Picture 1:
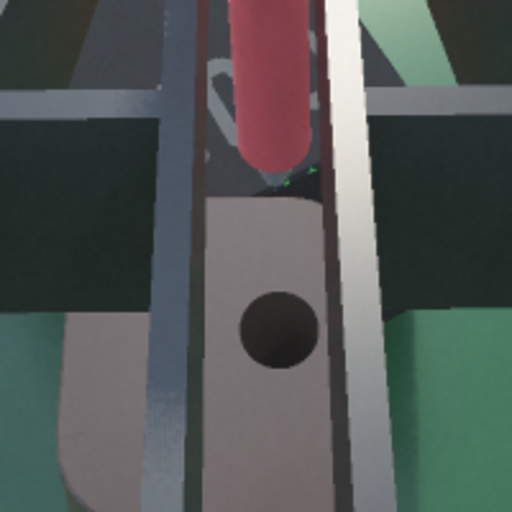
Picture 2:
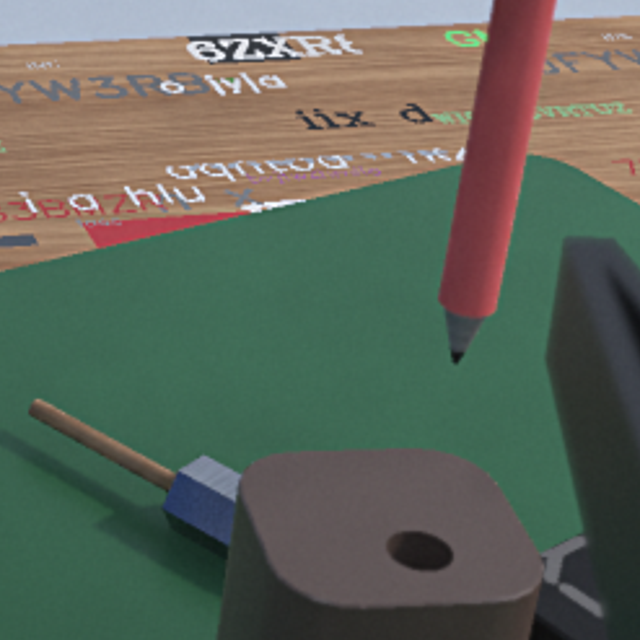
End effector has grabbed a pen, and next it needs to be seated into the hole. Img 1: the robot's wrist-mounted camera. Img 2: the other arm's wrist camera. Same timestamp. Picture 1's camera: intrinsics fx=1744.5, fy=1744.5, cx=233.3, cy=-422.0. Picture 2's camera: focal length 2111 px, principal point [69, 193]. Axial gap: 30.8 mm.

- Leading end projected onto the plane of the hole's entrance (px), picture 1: [280, 330]
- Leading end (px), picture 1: [275, 188]
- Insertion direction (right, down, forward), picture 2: [-0.08, 0.89, 0.45]
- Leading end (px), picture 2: [455, 363]
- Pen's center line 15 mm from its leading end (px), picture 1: [272, 107]
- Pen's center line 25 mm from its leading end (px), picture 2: [487, 195]
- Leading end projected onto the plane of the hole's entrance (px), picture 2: [419, 551]

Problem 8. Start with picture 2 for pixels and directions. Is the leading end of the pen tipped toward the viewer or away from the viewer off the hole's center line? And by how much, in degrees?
0°
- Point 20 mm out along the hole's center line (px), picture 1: [276, 240]
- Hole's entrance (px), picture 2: [419, 550]
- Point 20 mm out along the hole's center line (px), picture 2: [442, 430]
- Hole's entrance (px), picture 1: [279, 329]
